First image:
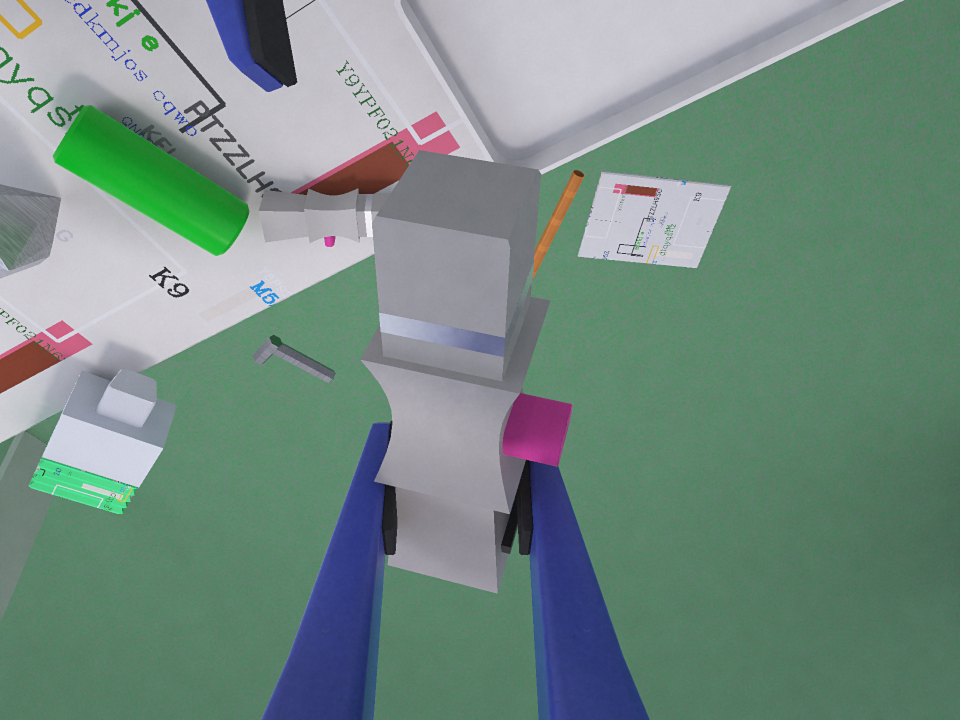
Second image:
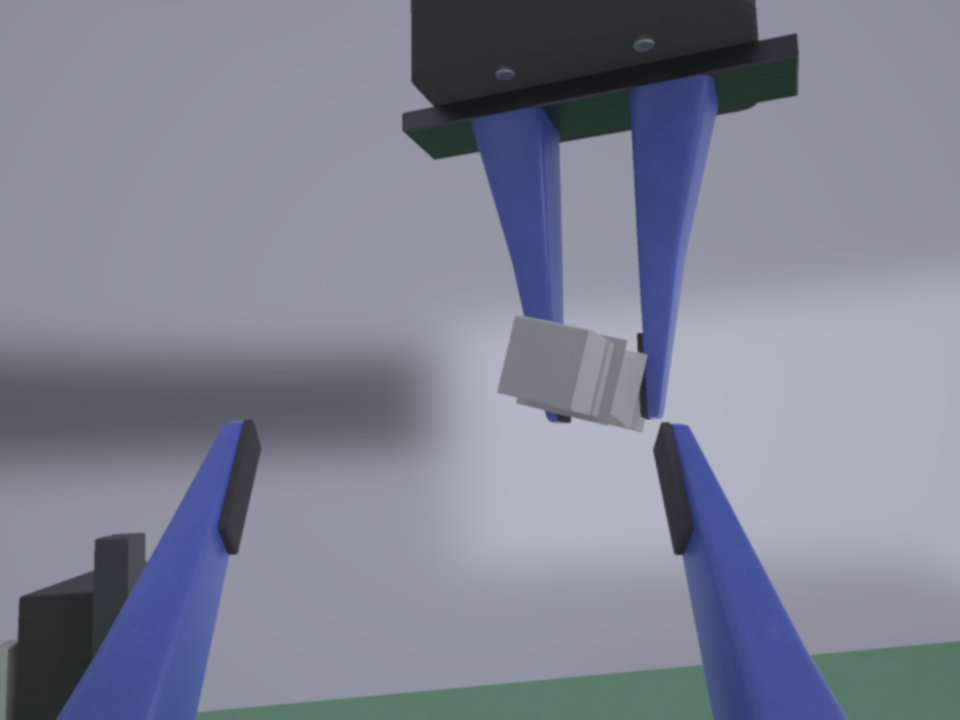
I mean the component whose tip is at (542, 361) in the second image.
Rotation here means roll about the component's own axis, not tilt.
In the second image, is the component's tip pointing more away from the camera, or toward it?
Toward
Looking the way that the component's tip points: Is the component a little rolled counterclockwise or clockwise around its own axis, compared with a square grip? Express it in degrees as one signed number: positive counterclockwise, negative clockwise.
+16.1
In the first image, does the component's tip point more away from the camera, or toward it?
Toward
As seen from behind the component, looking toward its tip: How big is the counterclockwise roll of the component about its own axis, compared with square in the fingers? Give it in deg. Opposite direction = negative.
+16.1
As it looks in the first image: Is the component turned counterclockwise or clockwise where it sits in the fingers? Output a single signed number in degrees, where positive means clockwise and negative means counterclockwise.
+16.1
